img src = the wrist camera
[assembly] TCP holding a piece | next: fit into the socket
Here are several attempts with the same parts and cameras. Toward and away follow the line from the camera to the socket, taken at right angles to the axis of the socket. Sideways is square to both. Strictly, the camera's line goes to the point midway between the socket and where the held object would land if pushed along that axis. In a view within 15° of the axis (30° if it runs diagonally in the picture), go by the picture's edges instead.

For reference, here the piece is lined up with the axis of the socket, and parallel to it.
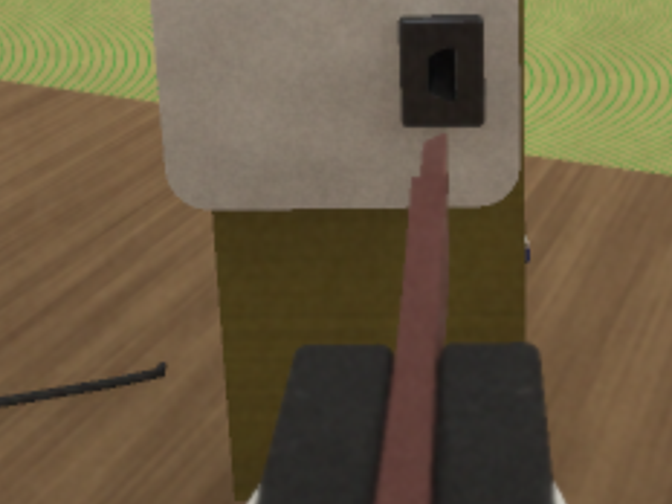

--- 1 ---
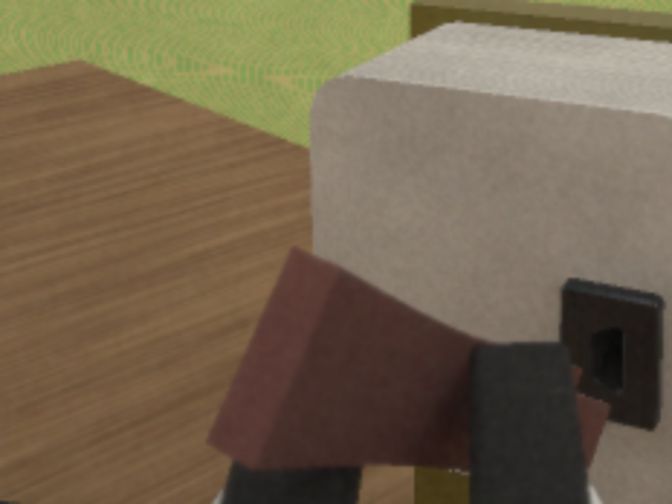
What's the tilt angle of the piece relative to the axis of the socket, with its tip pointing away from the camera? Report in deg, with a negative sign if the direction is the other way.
31
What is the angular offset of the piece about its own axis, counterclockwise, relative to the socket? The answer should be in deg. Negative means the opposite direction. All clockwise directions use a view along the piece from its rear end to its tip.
-10
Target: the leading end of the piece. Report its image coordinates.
(589,432)
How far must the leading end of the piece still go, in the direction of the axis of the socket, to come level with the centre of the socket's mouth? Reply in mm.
8.1 mm

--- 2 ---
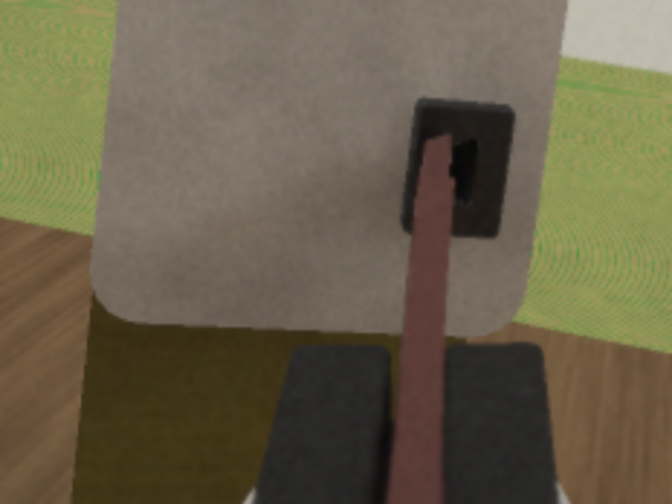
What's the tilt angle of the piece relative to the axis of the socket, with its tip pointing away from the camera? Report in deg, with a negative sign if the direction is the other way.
0
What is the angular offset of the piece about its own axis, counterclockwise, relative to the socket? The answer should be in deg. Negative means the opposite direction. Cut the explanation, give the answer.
1
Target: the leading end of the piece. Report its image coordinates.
(435,160)
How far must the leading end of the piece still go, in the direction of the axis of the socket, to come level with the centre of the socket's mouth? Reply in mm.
2.2 mm

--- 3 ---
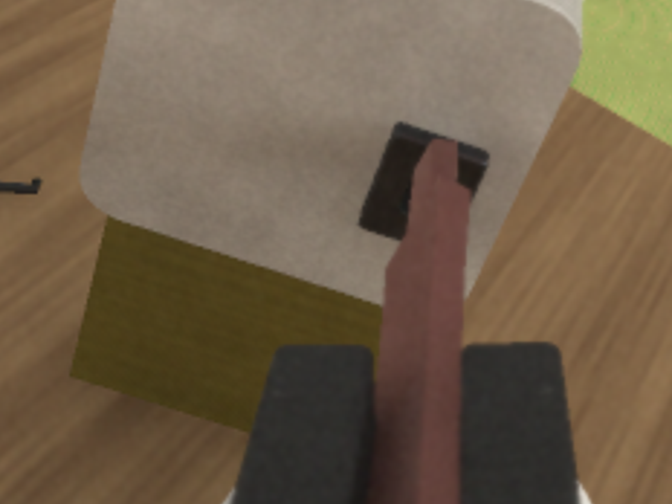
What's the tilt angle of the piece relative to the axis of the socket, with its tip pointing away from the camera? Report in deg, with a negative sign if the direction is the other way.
16
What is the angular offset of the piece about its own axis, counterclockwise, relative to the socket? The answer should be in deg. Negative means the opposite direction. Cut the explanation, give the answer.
-9
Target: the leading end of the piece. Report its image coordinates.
(433,160)
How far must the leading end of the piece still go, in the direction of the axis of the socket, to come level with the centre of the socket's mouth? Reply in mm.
1.5 mm

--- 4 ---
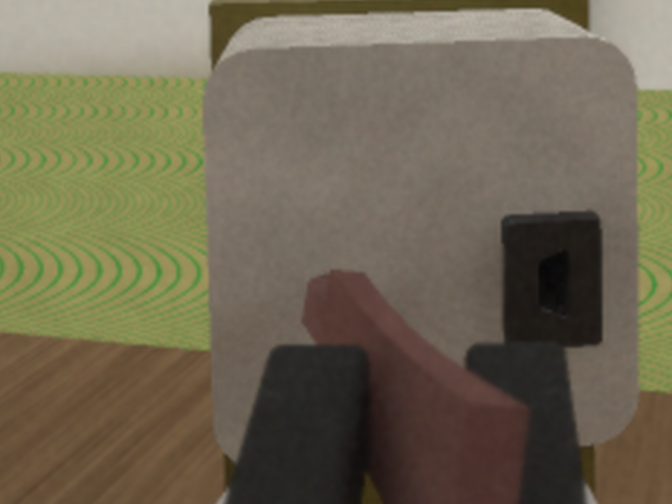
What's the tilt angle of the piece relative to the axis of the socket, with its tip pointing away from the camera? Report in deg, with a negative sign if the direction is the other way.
8
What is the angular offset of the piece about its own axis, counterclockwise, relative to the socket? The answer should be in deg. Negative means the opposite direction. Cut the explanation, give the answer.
-12
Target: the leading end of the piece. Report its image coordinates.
(316,302)
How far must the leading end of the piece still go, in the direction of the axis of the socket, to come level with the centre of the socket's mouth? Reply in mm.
2.1 mm

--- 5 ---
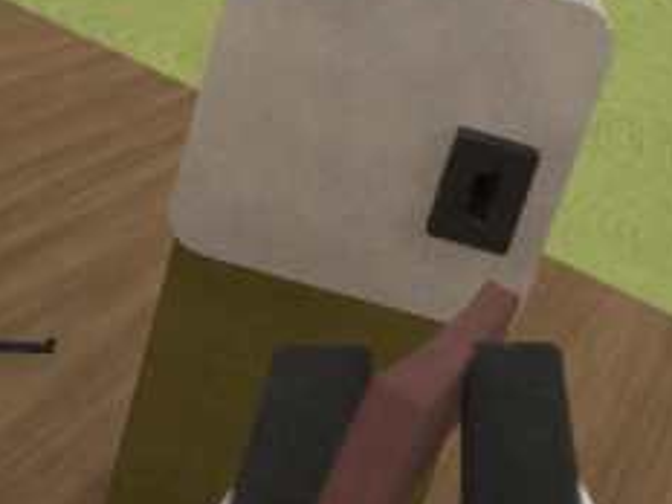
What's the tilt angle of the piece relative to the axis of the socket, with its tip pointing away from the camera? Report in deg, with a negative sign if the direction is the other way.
25
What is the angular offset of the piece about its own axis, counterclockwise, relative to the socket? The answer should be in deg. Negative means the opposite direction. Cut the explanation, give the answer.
-5
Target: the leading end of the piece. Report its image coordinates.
(498,319)
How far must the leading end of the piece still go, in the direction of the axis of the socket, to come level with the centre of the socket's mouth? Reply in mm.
25.7 mm

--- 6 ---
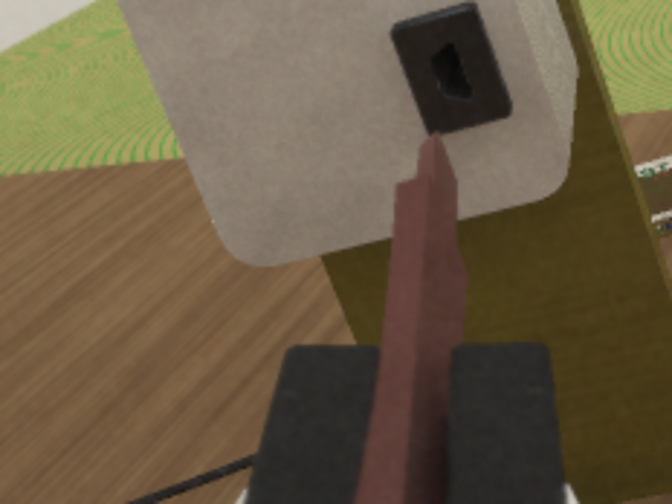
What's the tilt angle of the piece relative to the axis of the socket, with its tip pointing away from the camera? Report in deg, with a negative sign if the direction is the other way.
4
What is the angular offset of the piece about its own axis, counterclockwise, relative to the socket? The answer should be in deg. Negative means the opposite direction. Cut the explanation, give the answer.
0
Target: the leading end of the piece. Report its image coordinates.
(436,160)
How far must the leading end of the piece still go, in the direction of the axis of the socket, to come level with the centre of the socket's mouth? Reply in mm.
18.4 mm

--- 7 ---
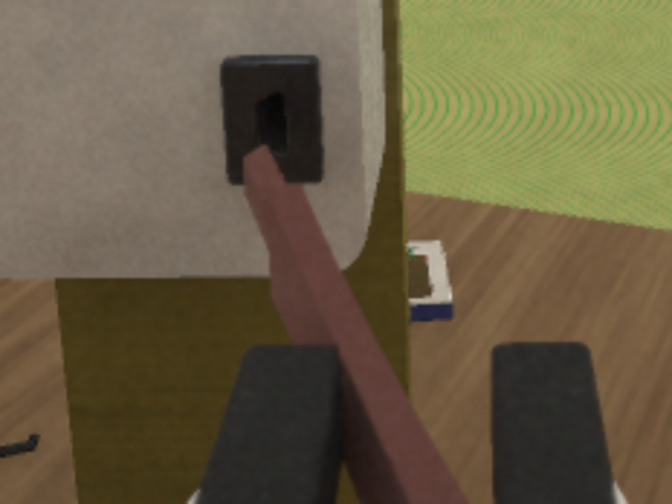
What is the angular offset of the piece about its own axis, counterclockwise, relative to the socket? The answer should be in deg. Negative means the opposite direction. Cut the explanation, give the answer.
0
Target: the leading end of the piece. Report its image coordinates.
(255,174)
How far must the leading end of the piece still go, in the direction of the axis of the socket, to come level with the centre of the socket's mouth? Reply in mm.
10.7 mm
